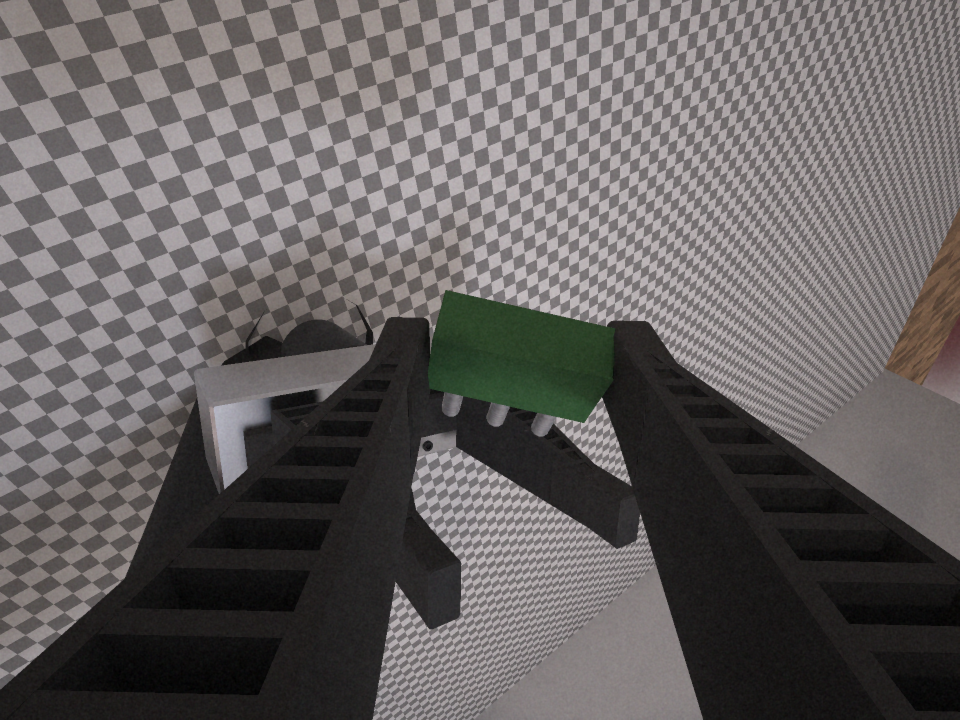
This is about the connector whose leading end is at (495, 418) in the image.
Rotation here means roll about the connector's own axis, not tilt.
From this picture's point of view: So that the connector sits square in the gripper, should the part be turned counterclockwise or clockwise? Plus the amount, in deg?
8.7 deg counterclockwise
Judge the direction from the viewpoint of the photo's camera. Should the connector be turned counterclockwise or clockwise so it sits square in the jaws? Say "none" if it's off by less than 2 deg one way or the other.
Counterclockwise
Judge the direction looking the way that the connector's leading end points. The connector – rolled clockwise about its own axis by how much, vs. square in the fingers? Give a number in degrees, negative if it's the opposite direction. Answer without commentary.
8.7
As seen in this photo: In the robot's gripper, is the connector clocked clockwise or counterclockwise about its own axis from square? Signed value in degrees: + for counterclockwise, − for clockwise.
-8.7
